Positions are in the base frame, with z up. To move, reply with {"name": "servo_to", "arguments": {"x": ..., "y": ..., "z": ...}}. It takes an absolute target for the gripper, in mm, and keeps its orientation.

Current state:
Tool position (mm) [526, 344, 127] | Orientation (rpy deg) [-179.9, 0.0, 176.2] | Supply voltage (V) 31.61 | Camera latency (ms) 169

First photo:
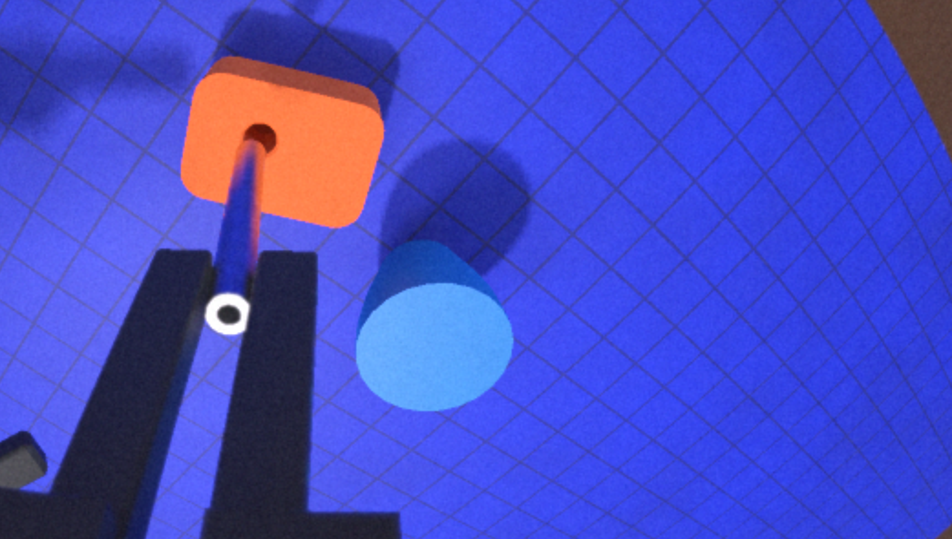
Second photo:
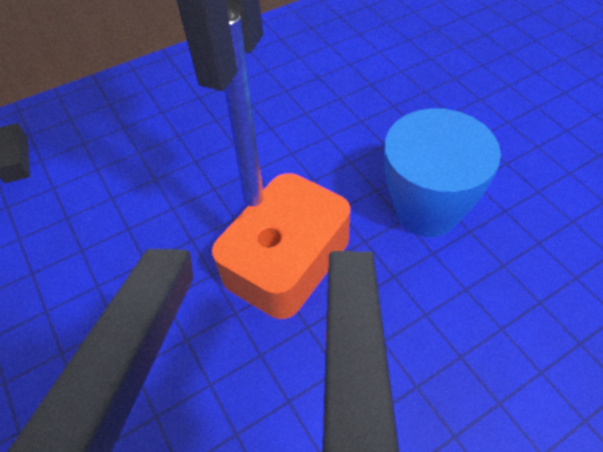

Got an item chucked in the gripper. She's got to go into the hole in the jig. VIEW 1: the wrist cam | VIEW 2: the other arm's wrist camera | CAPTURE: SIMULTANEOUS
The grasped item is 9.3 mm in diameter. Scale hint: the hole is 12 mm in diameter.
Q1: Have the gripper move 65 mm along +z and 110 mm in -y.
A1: {"name": "servo_to", "arguments": {"x": 526, "y": 234, "z": 192}}
